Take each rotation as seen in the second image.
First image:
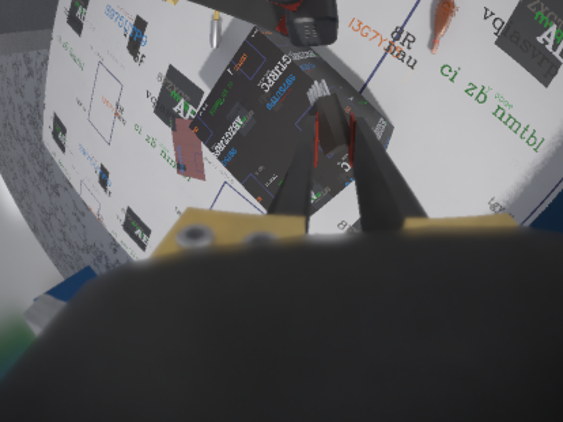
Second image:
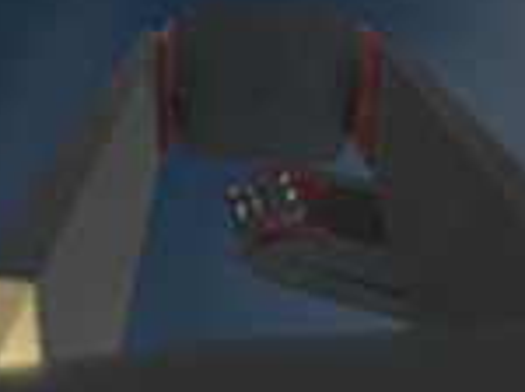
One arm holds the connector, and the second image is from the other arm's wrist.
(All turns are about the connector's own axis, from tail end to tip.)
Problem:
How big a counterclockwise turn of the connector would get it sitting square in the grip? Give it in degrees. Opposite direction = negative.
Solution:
-20

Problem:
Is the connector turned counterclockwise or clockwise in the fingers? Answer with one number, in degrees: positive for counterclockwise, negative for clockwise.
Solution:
20
